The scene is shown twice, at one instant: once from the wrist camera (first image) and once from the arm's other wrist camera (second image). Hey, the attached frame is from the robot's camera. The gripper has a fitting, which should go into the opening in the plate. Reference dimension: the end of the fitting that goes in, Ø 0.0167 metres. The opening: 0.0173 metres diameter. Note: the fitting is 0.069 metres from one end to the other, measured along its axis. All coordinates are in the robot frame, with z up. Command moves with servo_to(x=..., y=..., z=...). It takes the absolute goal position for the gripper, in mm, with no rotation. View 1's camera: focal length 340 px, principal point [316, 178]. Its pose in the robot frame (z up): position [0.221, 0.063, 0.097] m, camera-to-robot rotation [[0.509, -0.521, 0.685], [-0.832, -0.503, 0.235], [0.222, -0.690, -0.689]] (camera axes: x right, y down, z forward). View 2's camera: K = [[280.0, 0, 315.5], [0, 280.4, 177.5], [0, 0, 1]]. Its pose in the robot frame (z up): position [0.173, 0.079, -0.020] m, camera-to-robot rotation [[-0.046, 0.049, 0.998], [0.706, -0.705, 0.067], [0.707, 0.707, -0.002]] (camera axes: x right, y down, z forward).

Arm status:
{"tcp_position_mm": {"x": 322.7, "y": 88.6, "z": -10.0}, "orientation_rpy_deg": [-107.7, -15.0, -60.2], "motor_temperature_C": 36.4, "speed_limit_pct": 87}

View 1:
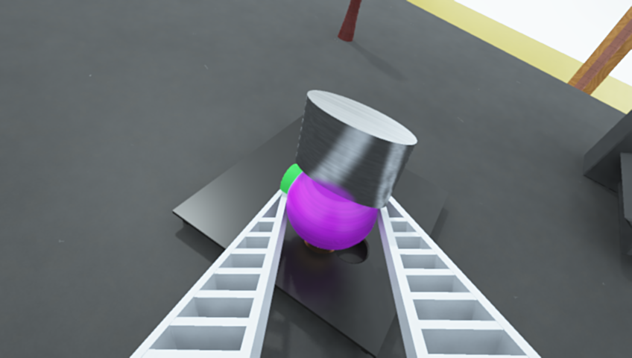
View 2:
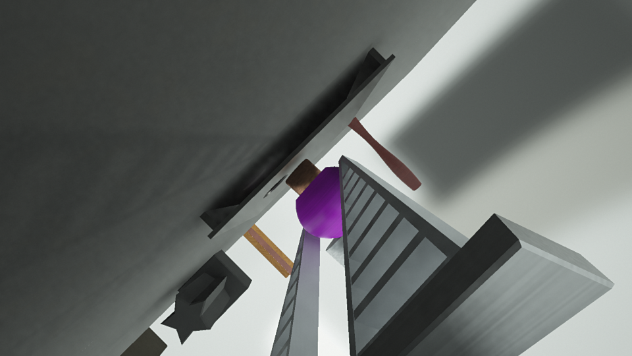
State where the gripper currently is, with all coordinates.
{"x": 322.7, "y": 88.6, "z": -10.0}
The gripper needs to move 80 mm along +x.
servo_to(x=402.7, y=88.6, z=-10.0)
